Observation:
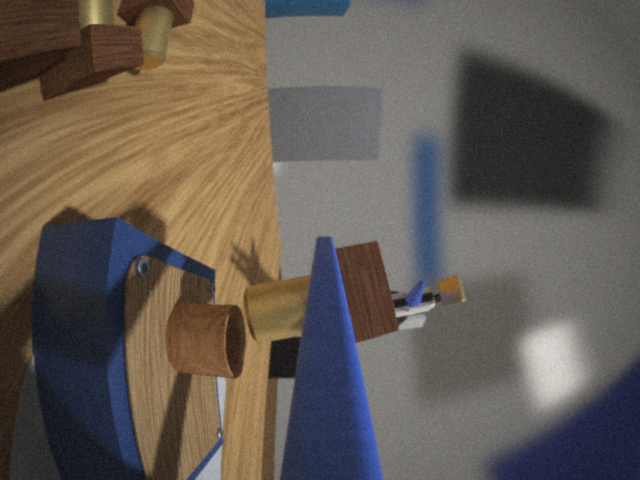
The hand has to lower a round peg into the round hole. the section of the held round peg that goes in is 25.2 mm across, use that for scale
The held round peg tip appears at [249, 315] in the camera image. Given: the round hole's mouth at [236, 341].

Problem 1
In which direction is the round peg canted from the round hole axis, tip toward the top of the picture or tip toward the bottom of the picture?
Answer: Down
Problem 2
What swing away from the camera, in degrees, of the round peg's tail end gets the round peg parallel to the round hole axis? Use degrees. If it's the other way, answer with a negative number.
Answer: -5
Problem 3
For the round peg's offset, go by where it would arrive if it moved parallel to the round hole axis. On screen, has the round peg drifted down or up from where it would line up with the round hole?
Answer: Up
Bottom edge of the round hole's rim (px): [237, 370]
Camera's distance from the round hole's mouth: 11.9 cm
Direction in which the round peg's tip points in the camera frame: [-0.97, 0.17, -0.18]
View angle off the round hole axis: 73 deg
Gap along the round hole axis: 6.6 mm
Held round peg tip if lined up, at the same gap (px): [250, 342]
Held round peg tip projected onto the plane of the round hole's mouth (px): [234, 315]
